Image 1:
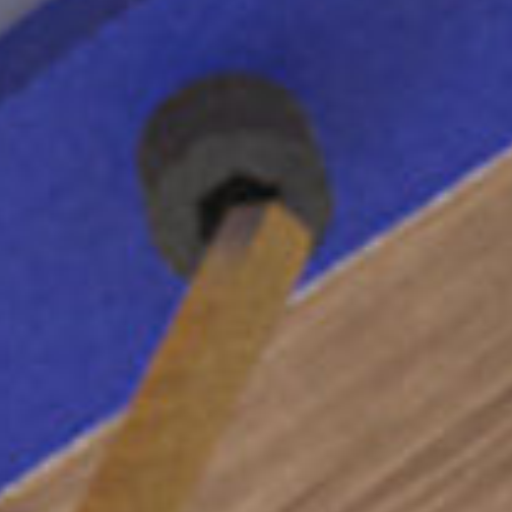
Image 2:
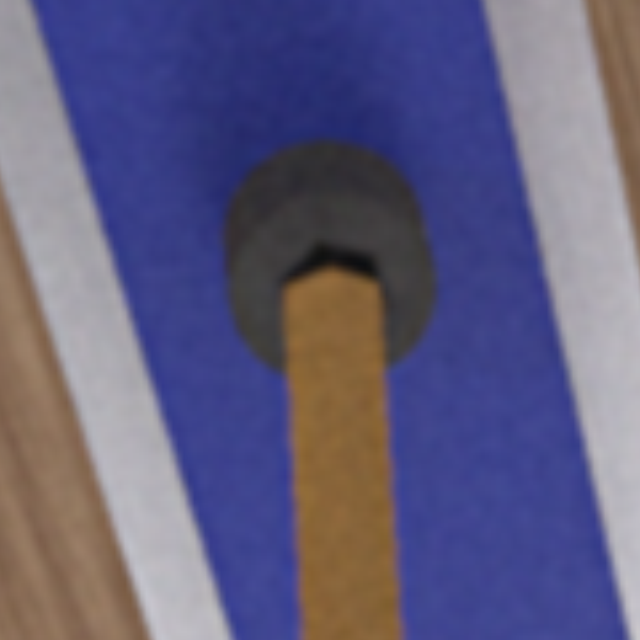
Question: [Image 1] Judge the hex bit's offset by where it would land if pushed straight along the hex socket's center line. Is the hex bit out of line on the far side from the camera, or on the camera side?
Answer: On the camera side, 0.7 mm.
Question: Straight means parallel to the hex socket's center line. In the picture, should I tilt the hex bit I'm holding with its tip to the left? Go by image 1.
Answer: Yes
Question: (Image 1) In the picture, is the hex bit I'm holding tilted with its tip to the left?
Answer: No
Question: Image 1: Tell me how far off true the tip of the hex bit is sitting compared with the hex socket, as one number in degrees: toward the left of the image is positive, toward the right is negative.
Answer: -28°
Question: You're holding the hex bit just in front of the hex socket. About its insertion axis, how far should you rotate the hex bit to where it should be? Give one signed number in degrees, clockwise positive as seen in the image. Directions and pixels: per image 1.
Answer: -12°
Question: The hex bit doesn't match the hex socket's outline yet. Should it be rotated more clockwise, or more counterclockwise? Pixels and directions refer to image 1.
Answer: It should be rotated more counterclockwise.
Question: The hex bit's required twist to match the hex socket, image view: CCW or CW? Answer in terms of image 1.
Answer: CCW
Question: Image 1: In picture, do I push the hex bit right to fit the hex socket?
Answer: No
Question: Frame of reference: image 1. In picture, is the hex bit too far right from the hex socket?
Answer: Yes
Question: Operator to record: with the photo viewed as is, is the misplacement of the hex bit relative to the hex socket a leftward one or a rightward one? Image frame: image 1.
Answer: Rightward
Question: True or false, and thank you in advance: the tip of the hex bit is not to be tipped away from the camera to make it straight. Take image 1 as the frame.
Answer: False
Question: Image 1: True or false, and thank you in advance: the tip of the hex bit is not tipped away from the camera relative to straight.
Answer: True
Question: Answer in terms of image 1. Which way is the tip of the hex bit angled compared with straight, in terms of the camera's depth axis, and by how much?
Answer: Toward the camera, 4°
